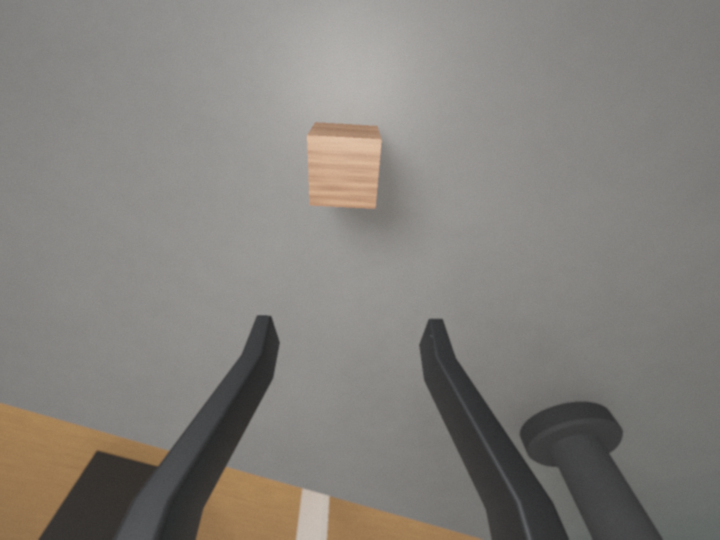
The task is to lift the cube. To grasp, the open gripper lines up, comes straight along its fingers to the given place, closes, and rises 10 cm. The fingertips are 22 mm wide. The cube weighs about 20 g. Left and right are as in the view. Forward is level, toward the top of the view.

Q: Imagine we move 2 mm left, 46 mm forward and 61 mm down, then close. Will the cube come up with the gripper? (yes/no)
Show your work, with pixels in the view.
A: Open fingertips: [283, 171] and [407, 175]
Their height above the table: 25 mm
Way in: clear.
The fingers overlap it by 10 mm from their tips.
Width at the pads: 32 mm
Once gripped, the pads press on it head-on.
Weight: about 20 g
Center of mass: [344, 164]
The pads can hold that.
Answer: yes
